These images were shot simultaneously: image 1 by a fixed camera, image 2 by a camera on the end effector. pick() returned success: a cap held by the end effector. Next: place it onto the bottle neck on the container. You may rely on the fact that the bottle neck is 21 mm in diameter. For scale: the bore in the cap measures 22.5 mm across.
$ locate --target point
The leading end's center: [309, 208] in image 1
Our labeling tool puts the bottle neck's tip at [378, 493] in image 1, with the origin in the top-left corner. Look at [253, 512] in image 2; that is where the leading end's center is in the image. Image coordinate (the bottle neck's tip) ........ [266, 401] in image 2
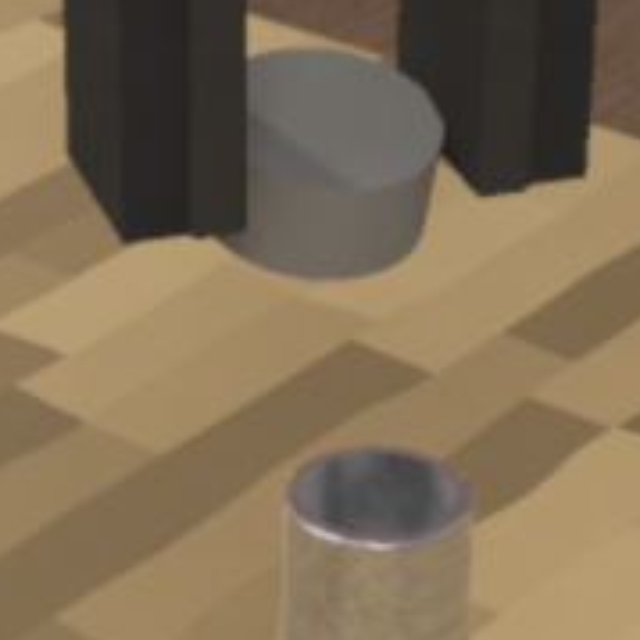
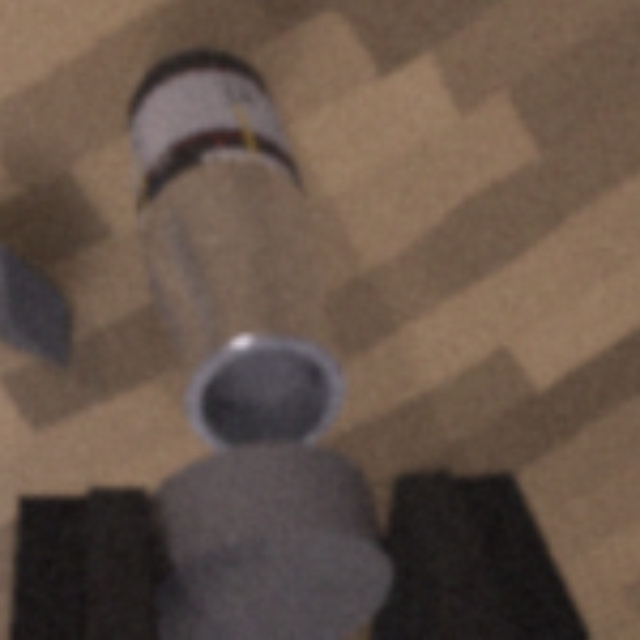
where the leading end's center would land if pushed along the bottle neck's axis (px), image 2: [224, 355]
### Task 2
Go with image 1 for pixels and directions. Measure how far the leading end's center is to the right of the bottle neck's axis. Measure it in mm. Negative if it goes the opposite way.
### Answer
-8.2
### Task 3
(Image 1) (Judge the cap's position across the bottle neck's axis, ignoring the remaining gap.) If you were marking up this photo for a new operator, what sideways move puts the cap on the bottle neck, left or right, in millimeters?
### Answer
Right, 8.2 mm
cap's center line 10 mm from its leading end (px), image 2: [267, 583]
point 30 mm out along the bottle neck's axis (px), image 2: [299, 544]
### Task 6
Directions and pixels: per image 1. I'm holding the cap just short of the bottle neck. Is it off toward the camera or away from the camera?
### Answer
It's off away from the camera.
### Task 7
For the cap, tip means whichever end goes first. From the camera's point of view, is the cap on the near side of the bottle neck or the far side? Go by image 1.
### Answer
The far side.
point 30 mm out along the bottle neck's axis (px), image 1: [385, 254]
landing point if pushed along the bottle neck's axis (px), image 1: [305, 466]
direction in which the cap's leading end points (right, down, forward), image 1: [-0.08, 0.76, 0.64]
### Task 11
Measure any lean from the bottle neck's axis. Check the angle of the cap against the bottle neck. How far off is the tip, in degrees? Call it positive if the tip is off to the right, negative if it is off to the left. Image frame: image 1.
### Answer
-7°
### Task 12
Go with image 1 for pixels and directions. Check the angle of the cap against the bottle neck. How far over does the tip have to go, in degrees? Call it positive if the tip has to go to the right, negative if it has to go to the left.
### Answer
+7°
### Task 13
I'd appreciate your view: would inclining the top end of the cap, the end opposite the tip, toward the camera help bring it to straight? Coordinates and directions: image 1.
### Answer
No
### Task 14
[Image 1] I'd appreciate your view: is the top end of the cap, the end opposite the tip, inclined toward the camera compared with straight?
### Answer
Yes
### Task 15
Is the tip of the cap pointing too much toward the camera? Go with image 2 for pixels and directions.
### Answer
Yes
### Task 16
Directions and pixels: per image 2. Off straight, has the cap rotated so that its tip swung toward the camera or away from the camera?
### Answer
Toward the camera
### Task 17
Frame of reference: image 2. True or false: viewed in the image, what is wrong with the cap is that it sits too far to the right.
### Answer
False
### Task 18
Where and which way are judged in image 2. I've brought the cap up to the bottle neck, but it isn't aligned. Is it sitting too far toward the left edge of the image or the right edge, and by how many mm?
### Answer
The left edge, 4.1 mm
